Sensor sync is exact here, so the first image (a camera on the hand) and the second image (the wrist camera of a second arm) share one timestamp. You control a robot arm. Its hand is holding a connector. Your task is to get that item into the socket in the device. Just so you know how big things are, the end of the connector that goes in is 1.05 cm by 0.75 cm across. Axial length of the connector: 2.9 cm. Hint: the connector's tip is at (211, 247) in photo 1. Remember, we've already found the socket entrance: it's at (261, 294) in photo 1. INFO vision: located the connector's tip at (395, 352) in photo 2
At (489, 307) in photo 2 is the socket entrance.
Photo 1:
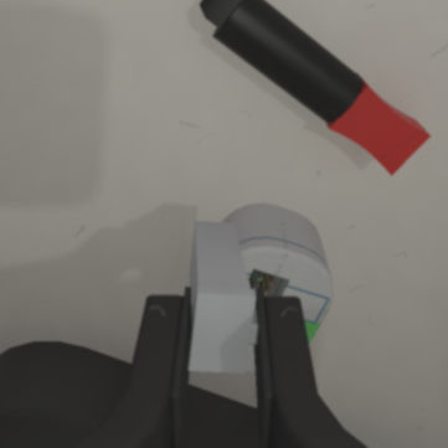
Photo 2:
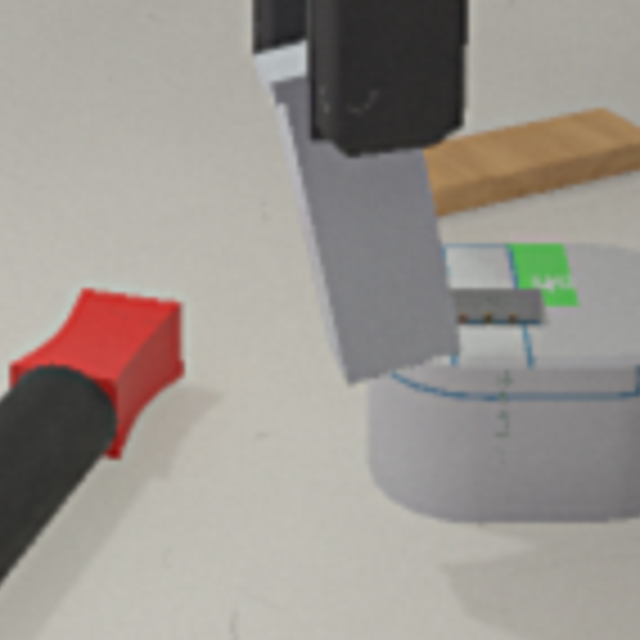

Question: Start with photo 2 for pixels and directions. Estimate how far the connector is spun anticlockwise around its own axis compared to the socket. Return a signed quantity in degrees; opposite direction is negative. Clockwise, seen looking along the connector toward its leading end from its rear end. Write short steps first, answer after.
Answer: Across its leading end, its midline runs from (339, 369) to (450, 335)
Matched to the socket, that would run from (337, 362) to (453, 342)
So it's rolled about 13° anticlockwise
So: 13
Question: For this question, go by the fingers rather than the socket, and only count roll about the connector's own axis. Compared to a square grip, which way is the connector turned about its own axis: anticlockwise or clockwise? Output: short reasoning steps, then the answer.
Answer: Across its leading end, its midline runs from (339, 369) to (450, 335)
Square in the fingers, that would run from (340, 371) to (449, 333)
So it's rolled about 6° clockwise
So: Clockwise
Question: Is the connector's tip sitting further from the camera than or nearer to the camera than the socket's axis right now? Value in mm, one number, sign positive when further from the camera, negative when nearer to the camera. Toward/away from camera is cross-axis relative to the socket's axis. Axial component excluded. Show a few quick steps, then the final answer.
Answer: Photo 2: leading end at (395, 352), socket at (489, 307)
Photo 1: leading end at (211, 247), socket at (261, 294)
Let g be the gap along the axis, d the offset away from photo 2's camera, and s the offset to the right in photo 2
s ≈ -8.6 mm
In photo 2 it looks -4.4 mm out along the axis: 0.89 g + 0.47 d + 0.01 s = -4.4
In photo 1 it looks -8.9 mm across the axis (right is positive): 0.87 d - 0.49 s = -8.9
Solving: g = 3.1 mm, d = -15.1 mm
So: -15.1
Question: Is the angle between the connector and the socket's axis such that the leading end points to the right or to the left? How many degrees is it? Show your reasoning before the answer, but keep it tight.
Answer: Leading end at (395, 352)
10 mm back along its center line: (374, 253)
If it were straight, that would be at (397, 252)
The difference has a component of 22.8 px to the left
At about 11.49 px/mm, that's 22.8 / 11.49 = 2.0 mm
Its rear end leans asin(2.0 / 10) = 12° that way, so its leading end points to the right
So: Right, 12°
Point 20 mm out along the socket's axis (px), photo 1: (268, 371)
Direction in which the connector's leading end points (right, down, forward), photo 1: [-0.10, -0.22, 0.97]
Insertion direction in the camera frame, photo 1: [-0.01, -0.40, 0.92]
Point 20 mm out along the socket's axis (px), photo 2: (497, 118)
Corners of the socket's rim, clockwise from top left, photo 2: (430, 288), (541, 288), (550, 327), (434, 327)
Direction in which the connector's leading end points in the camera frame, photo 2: [0.15, 0.90, 0.40]
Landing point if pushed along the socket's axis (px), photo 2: (394, 382)
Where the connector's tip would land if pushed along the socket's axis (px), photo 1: (212, 237)
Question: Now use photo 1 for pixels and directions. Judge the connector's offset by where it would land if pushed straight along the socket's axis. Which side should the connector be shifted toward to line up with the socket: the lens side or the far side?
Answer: the far side
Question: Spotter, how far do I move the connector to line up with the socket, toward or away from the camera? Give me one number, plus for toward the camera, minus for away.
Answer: -14.4 mm
